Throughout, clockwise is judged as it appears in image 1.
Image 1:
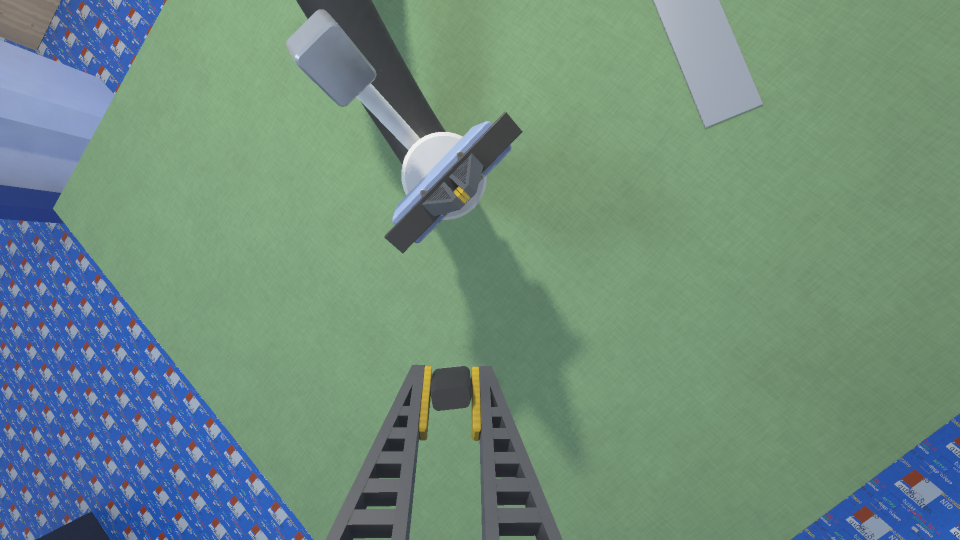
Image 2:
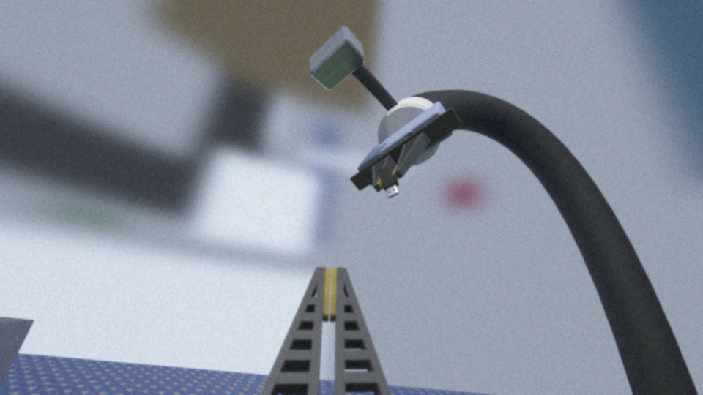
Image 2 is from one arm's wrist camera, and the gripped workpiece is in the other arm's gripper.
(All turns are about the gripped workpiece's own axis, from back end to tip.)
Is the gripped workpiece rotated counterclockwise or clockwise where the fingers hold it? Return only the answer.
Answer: counterclockwise

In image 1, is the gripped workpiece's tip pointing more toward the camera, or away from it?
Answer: away
